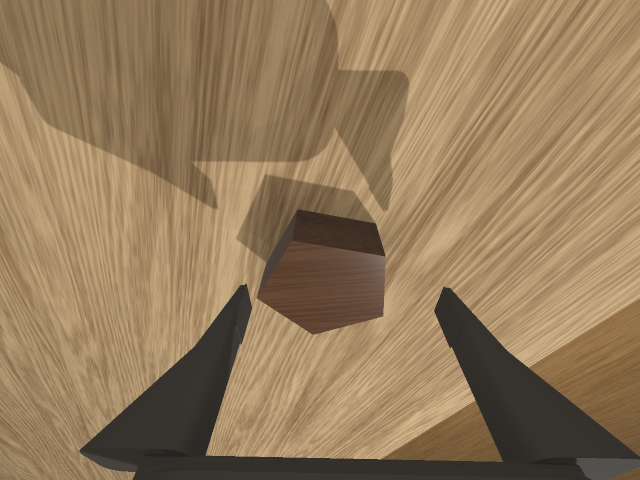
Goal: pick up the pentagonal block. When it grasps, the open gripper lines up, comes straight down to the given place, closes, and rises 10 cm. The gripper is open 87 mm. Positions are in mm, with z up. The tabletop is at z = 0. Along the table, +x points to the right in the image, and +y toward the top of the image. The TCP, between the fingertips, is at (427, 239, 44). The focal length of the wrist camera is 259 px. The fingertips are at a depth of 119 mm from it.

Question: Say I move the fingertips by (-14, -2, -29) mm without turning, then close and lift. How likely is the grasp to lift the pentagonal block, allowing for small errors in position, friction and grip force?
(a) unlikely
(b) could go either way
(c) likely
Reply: c
